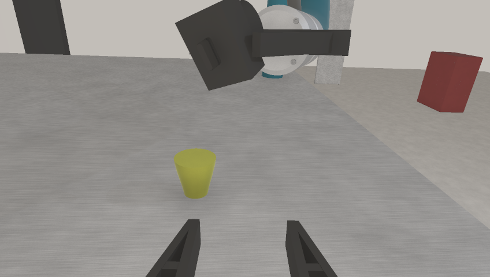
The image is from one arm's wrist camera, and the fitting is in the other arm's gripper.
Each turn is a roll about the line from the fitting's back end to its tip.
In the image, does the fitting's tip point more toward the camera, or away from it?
Toward

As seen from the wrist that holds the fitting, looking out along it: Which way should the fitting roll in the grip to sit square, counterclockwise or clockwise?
Counterclockwise

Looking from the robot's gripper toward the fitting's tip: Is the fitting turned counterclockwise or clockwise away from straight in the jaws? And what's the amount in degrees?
19° clockwise
